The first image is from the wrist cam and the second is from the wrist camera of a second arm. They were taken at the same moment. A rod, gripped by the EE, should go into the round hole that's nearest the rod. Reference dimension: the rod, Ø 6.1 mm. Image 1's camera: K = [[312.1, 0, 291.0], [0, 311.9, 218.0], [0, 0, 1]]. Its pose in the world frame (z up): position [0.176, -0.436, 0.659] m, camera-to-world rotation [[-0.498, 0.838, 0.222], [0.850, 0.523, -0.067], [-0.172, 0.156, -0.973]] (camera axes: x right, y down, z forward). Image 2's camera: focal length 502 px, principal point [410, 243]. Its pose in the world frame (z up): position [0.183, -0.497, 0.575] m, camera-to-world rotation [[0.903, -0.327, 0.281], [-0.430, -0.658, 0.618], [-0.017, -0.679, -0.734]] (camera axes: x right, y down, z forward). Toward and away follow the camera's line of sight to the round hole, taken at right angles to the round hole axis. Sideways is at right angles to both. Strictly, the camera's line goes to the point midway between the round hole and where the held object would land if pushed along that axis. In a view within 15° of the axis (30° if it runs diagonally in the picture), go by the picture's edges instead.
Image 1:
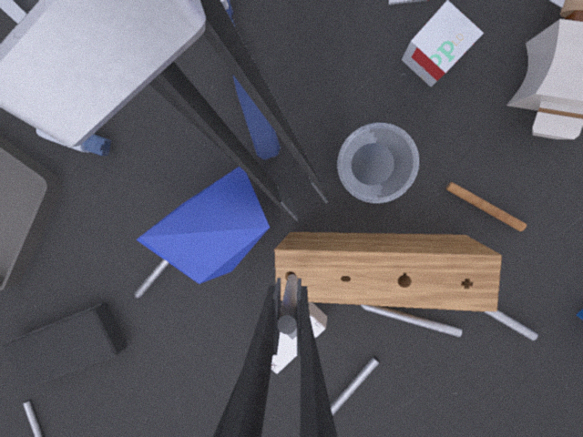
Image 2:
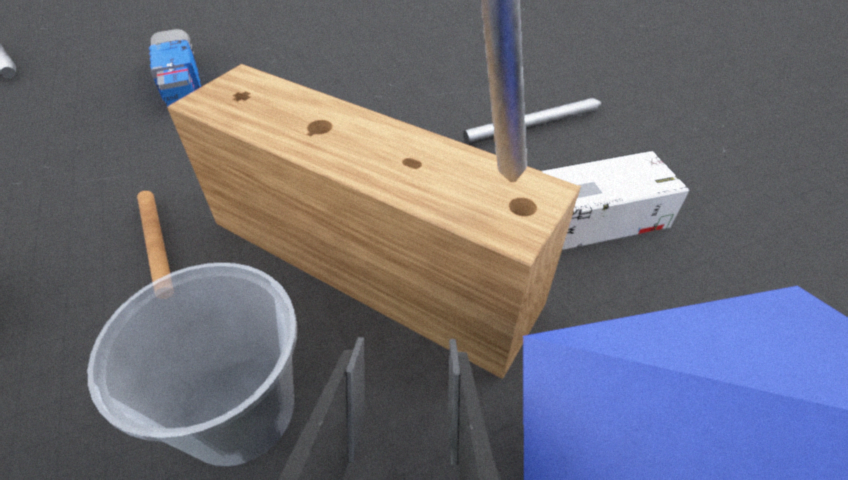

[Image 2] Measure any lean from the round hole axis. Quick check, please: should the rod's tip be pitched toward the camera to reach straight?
Yes

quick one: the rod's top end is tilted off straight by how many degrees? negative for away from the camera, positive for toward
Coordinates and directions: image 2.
+5°

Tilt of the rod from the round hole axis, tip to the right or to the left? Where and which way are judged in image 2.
Right

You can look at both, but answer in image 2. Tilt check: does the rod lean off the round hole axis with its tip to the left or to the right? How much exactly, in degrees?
Right, 10°
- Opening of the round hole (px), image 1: [290, 276]
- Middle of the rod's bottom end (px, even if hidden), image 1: [293, 278]
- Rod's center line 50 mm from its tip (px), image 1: [289, 308]
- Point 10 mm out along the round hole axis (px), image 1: [287, 283]
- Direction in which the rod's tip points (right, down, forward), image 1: [0.03, -0.03, 1.00]
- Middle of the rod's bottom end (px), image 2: [513, 179]
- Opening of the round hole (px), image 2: [522, 206]
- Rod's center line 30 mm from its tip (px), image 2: [503, 51]
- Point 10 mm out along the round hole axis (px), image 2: [529, 172]
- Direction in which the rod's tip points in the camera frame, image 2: [0.20, 0.64, 0.74]
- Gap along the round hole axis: 8 mm
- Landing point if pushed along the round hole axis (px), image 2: [508, 206]
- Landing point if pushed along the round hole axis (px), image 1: [295, 273]
